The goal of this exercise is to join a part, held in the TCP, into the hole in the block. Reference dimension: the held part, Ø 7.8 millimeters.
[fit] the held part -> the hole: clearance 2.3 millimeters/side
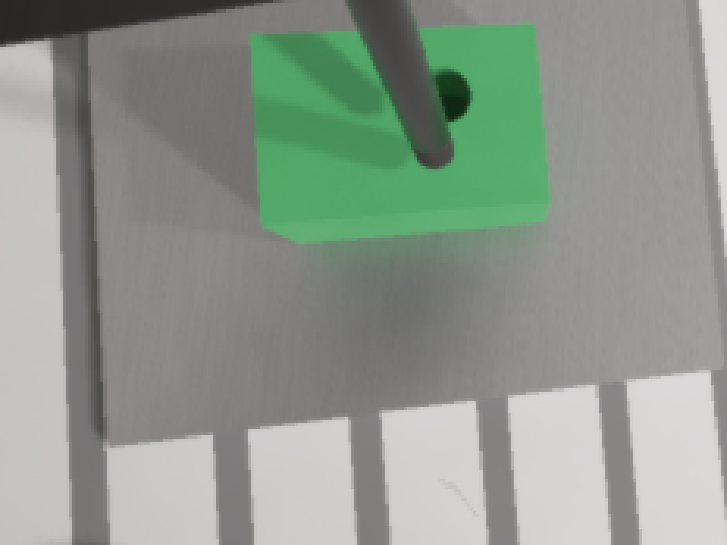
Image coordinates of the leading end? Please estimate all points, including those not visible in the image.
x=435, y=151
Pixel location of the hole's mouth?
x=440, y=95
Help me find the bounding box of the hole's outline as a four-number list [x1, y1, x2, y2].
[410, 67, 471, 124]
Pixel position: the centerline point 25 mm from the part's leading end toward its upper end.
x=421, y=115
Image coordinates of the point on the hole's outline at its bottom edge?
x=439, y=124
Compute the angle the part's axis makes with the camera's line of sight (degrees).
16
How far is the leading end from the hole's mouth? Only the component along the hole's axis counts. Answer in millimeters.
Can't tell exactly from nearly end-on: probably 0 to 19 mm. A look from the side would settle it.
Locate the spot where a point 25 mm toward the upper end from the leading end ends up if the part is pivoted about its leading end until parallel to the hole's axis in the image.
x=426, y=127
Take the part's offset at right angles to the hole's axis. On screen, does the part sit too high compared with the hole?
No
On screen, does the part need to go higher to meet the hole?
Yes
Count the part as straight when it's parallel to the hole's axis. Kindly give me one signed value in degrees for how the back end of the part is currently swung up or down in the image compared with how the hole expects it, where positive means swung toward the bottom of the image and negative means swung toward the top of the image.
-5°
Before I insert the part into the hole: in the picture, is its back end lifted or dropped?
Lifted
